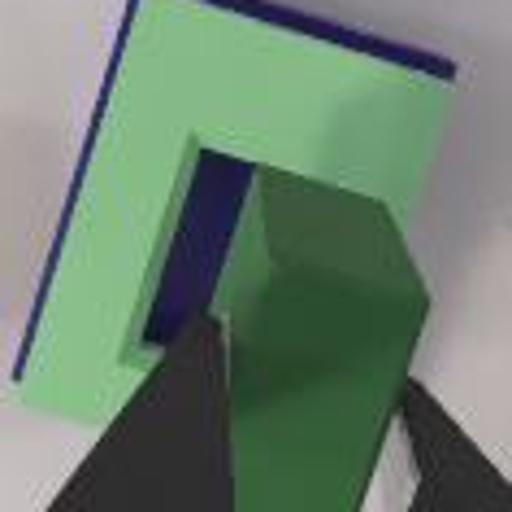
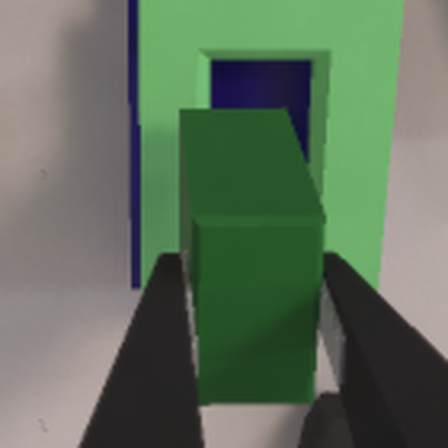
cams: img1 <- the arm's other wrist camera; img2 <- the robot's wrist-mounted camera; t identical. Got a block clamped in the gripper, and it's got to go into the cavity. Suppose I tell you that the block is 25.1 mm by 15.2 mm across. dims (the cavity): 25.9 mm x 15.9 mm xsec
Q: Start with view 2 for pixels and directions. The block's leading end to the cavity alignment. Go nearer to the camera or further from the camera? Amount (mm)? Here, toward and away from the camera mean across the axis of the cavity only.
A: Nearer, 1.6 mm
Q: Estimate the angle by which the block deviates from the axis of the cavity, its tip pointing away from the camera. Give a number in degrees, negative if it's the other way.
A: 0
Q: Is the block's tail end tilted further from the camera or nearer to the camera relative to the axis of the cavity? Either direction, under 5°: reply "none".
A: none
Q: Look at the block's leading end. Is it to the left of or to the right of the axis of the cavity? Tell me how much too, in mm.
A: Left, 6.1 mm
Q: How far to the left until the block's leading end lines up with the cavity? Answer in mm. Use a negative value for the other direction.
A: -6.1
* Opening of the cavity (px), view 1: [232, 271]
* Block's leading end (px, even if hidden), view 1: [286, 284]
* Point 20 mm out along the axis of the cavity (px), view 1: [232, 322]
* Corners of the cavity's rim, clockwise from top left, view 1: [201, 149], [328, 189], [262, 390], [136, 352]
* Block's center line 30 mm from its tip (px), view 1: [299, 374]
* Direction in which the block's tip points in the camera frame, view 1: [-0.03, -0.10, 0.99]
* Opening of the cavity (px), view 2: [261, 144]
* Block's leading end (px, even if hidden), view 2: [230, 187]
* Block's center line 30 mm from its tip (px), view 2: [248, 279]
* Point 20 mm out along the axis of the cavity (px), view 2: [275, 194]
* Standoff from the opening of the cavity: 10.0 mm
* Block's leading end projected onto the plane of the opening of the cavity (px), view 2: [225, 163]
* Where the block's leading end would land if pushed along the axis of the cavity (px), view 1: [283, 260]
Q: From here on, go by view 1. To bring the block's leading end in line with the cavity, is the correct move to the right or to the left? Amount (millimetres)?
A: Left, 6.3 mm
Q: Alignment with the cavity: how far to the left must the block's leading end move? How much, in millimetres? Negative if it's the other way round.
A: 6.3
